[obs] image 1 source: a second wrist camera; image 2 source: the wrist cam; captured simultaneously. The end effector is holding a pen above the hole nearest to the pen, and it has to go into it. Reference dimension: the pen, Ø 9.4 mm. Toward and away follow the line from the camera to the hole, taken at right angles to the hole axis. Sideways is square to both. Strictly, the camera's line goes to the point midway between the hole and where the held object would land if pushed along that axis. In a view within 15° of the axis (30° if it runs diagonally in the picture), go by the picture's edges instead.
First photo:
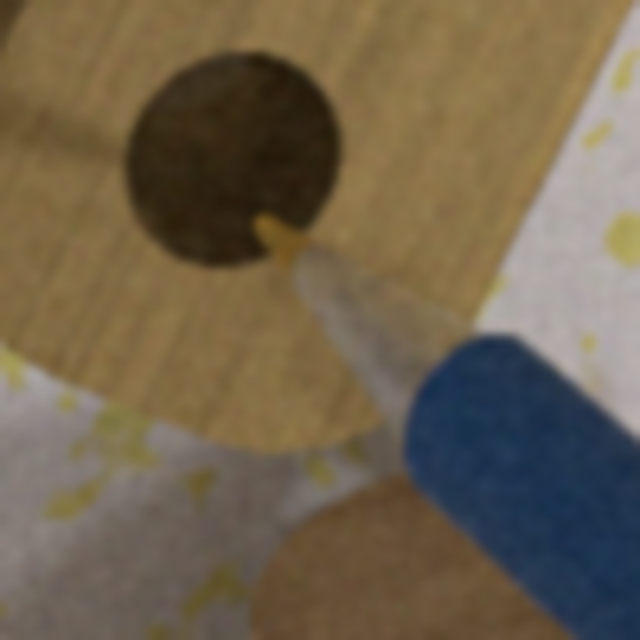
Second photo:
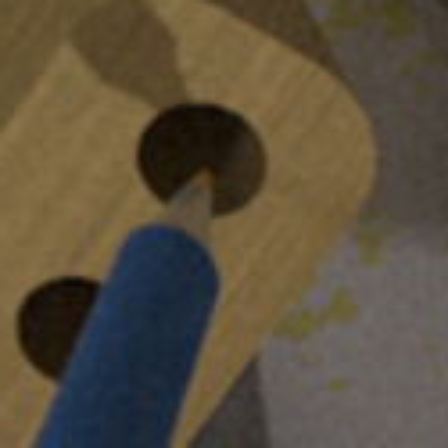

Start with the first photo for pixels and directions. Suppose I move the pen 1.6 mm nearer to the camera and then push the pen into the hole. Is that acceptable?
No. Tilt the pen's tail end 16° to the left and 11° nearer to the camera, pivoting on its leading end. Then make that move, and push it straight in.
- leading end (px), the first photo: (261, 223)
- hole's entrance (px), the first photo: (233, 159)
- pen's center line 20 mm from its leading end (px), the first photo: (452, 396)
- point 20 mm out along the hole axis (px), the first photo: (307, 325)
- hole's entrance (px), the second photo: (201, 160)
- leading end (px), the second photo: (205, 174)
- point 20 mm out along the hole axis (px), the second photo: (239, 271)
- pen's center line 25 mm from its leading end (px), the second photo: (162, 287)
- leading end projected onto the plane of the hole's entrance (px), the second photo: (196, 147)
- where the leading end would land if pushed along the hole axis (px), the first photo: (243, 182)
